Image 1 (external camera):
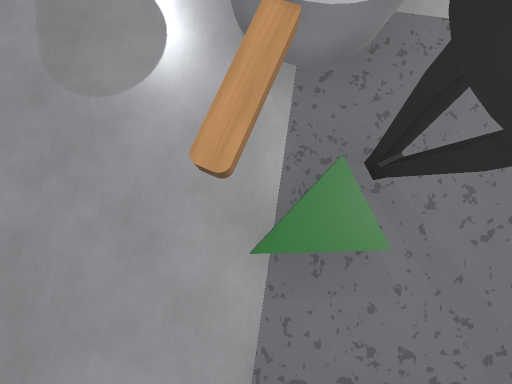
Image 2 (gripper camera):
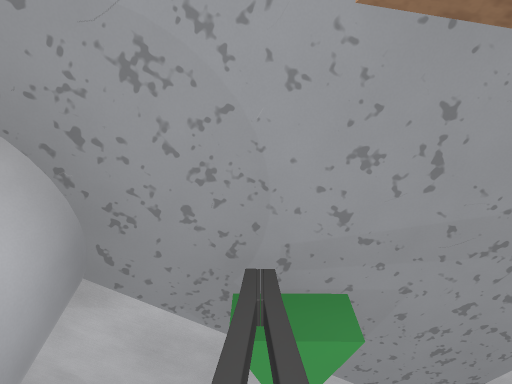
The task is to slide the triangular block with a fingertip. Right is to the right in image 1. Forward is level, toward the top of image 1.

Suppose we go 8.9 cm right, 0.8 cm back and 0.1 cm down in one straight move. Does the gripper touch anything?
No.
